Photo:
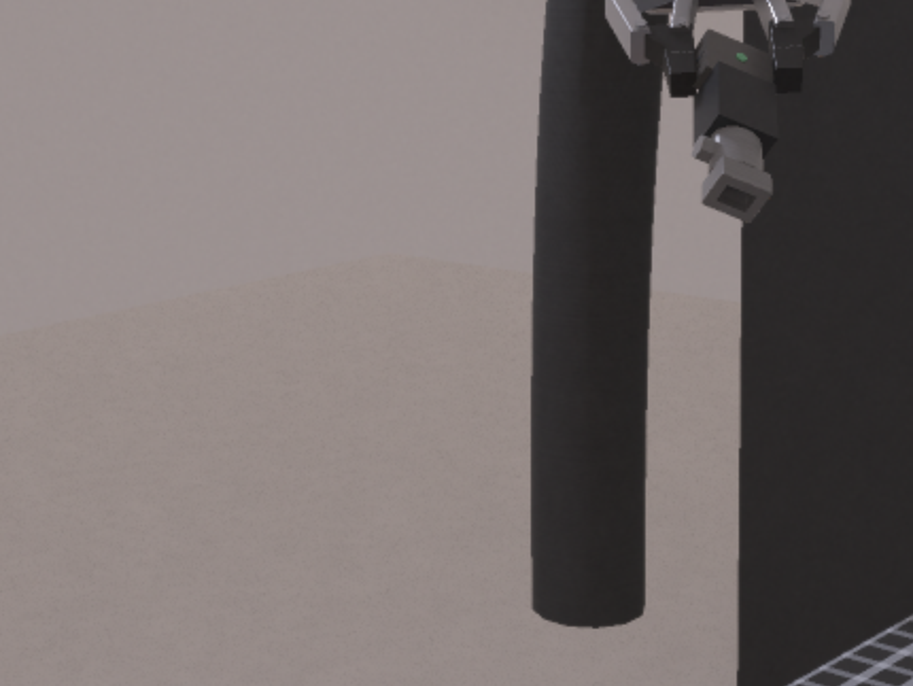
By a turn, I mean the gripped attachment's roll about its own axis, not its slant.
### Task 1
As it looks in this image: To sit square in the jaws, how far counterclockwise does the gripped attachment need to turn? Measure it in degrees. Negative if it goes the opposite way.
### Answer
28

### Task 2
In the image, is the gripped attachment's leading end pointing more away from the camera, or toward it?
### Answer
Toward

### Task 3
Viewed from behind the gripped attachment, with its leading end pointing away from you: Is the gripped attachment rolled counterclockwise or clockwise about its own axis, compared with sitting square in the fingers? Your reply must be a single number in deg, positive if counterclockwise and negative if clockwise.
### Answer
28

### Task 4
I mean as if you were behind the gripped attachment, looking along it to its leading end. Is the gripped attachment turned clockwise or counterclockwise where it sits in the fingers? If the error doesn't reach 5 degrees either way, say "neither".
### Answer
Counterclockwise

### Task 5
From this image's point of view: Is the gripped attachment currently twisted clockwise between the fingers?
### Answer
Yes
